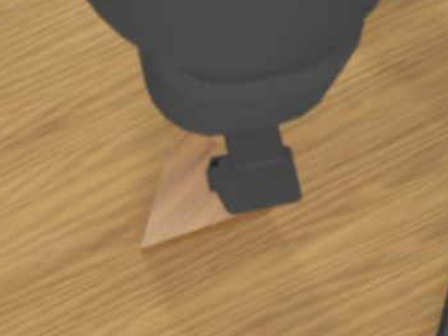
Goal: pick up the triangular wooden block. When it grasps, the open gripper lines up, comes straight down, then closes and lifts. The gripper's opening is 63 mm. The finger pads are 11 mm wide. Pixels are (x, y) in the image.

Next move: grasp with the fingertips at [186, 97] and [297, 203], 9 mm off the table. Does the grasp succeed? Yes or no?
No
